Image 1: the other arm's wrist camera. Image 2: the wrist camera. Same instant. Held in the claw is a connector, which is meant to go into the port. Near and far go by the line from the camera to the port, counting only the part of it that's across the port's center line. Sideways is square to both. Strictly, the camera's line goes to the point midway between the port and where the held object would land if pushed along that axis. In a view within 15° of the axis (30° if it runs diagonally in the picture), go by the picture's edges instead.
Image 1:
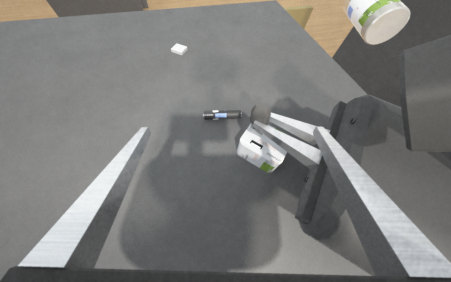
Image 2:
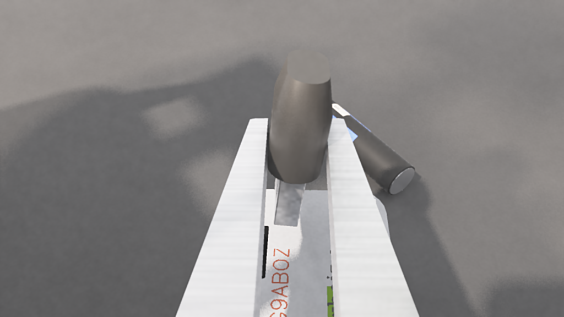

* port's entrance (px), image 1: [256, 144]
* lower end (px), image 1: [256, 132]
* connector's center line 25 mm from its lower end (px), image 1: [261, 110]
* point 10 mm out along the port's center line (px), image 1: [258, 139]
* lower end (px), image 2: [285, 203]
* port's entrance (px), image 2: [255, 250]
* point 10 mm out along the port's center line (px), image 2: [252, 222]
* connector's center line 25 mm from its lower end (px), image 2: [303, 93]
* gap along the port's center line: 9.0 mm
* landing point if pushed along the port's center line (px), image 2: [286, 229]
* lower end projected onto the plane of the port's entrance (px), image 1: [254, 137]

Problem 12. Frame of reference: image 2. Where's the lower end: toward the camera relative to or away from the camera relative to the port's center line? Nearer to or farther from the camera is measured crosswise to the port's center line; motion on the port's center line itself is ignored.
away

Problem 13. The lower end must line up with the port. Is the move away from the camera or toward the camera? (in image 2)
toward

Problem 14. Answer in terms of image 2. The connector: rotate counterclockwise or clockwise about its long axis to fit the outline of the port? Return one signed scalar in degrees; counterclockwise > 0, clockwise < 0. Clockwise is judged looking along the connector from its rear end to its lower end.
-1.2

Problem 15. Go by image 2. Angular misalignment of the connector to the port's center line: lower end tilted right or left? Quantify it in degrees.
left, 8.4°

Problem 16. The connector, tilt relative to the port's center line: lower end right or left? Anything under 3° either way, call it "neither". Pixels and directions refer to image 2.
left

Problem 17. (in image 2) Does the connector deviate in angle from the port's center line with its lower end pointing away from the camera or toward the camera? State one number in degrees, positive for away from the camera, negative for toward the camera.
-7.5

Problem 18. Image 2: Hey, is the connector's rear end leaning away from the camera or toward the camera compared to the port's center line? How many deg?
away, 7.5°

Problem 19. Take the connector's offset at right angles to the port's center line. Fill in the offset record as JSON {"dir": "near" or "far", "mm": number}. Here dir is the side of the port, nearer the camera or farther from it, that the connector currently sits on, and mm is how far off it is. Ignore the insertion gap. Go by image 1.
{"dir": "far", "mm": 6.6}

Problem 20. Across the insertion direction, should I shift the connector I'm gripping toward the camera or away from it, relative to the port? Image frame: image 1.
I should shift it toward the camera.
